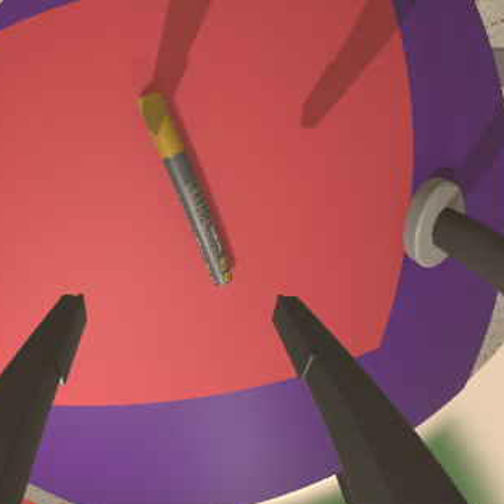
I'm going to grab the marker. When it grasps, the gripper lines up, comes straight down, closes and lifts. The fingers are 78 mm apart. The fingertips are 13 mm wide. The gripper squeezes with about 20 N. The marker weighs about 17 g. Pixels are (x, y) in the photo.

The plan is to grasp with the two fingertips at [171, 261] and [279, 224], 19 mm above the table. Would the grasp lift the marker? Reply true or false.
false
